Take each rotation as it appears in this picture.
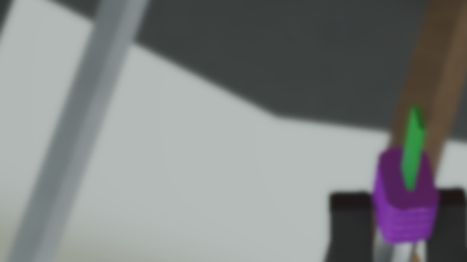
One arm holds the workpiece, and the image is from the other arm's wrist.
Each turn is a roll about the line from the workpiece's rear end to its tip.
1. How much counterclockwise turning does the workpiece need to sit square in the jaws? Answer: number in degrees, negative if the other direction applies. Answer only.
-7.4
